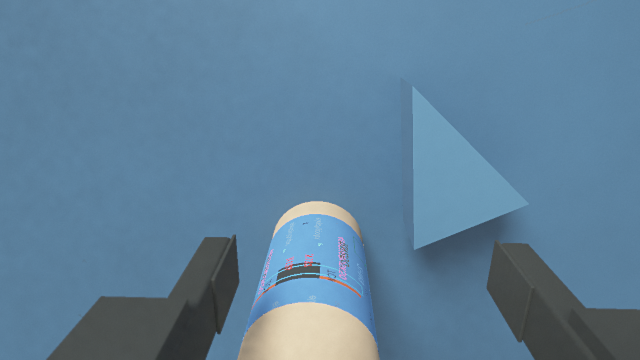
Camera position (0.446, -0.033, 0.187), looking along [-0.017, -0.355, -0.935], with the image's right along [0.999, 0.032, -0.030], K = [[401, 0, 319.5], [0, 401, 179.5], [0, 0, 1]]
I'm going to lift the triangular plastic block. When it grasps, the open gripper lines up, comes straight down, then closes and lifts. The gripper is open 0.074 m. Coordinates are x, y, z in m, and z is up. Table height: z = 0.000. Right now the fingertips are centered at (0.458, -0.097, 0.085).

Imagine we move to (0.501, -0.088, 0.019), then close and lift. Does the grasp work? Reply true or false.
true

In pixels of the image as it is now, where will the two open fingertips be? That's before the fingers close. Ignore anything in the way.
(367, 164) and (536, 166)

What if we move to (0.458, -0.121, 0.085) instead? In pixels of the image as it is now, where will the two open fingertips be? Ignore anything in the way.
(241, 325) and (476, 331)

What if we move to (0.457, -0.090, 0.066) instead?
(247, 209) and (471, 213)

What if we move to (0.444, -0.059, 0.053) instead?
(213, 107) and (433, 110)

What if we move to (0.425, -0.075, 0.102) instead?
(82, 212) and (391, 217)
